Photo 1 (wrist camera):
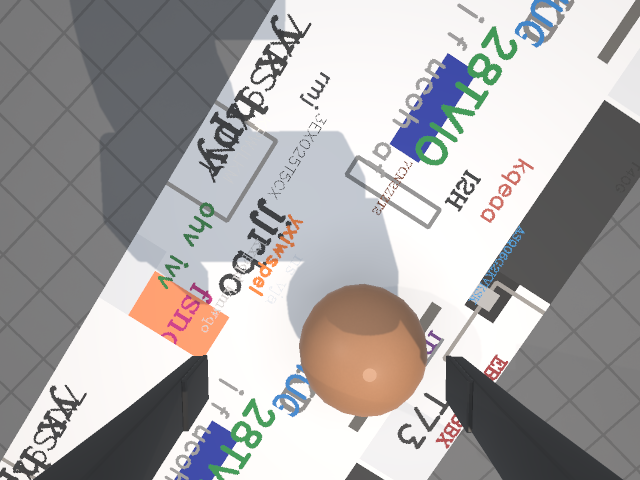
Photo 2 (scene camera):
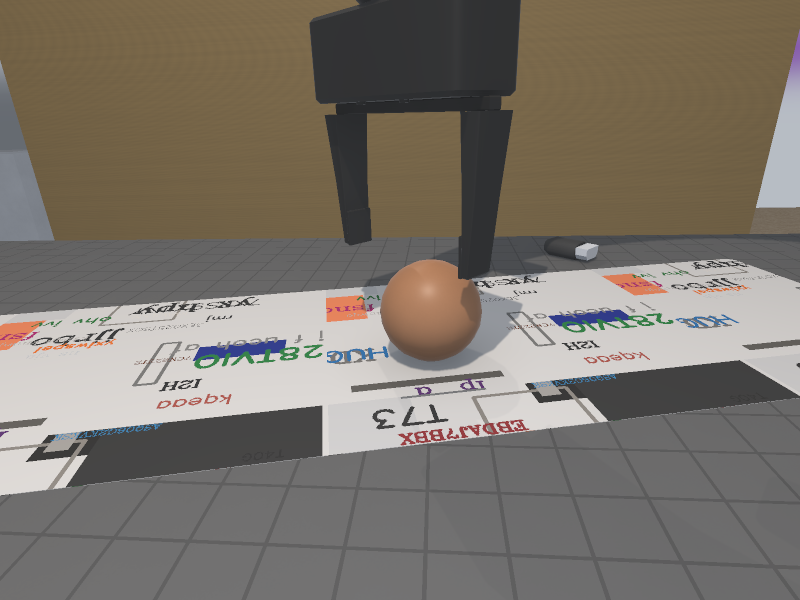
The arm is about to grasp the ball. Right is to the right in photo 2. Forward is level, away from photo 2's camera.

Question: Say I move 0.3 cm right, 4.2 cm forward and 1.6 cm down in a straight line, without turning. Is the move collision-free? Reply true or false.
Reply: false
